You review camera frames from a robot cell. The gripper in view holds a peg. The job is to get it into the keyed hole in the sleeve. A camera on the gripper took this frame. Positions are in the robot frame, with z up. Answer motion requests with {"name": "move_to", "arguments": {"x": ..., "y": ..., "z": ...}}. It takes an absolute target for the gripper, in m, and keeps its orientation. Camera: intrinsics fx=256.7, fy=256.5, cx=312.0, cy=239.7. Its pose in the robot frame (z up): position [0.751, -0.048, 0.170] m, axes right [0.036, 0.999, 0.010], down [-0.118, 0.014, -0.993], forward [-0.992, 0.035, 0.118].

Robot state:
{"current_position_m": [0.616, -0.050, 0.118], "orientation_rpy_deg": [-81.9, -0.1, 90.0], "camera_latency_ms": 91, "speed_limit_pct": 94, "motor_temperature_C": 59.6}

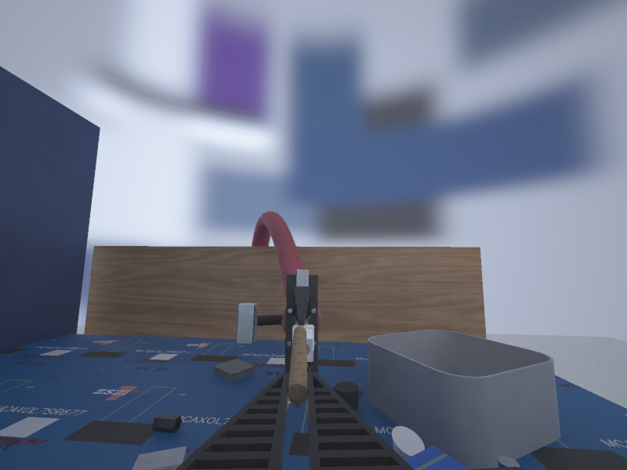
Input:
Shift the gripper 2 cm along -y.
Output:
{"name": "move_to", "arguments": {"x": 0.616, "y": -0.070, "z": 0.118}}
